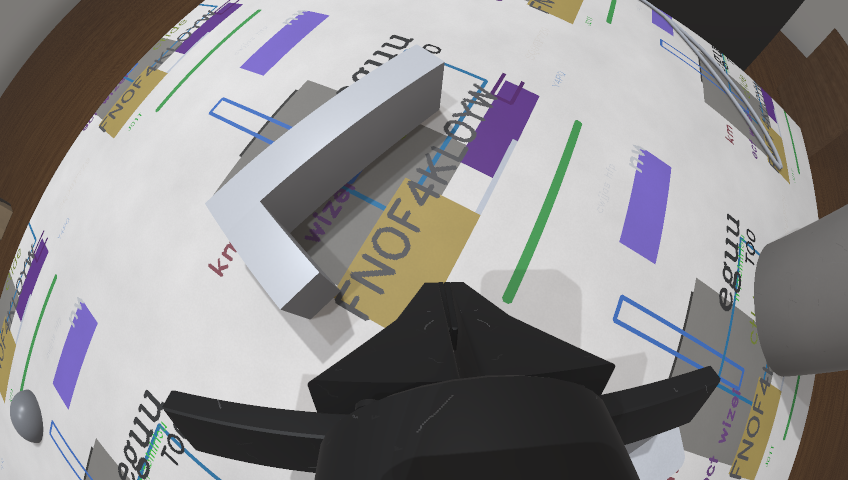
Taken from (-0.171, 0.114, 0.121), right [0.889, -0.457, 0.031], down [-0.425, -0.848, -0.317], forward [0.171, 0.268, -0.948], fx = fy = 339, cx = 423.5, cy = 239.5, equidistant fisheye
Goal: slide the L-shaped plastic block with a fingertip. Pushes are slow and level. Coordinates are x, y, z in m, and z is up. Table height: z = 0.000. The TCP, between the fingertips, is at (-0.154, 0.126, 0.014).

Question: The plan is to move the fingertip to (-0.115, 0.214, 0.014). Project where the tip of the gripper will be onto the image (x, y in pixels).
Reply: (425, 72)

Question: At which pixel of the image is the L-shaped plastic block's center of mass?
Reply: (324, 170)

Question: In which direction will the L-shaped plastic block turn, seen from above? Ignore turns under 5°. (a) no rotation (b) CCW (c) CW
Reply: b

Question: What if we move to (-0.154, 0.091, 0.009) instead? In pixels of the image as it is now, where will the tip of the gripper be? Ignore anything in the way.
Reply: (490, 384)
